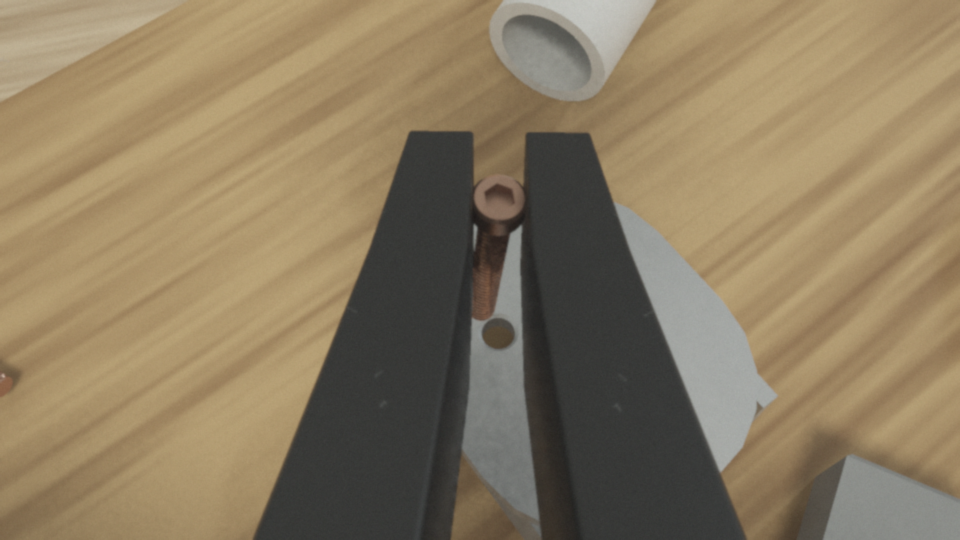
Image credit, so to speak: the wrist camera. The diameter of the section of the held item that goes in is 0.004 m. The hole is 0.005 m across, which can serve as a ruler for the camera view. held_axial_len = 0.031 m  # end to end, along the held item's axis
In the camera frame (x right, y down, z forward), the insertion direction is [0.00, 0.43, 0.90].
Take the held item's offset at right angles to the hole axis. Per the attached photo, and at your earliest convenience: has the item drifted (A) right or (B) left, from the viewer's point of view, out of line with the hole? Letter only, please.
B
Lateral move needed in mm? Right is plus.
2.5 mm
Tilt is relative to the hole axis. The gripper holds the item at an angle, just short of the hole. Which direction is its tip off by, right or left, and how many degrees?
Left, 4 degrees
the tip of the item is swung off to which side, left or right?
left
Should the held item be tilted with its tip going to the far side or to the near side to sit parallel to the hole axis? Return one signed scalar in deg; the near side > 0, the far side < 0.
0
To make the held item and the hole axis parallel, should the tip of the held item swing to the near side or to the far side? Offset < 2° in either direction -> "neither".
neither
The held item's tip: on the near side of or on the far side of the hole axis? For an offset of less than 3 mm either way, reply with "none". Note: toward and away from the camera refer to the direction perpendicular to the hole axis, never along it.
none
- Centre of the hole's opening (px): (498, 332)
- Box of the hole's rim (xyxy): [481, 316, 515, 347]
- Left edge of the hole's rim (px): (481, 331)
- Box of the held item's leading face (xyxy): [467, 295, 494, 321]
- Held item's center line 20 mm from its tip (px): (491, 244)
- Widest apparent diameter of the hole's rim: 34 px
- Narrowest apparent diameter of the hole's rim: 31 px
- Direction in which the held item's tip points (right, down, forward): [-0.06, 0.43, 0.90]
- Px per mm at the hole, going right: 6.8
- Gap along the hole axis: 8.5 mm
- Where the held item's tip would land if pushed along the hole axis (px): (481, 331)
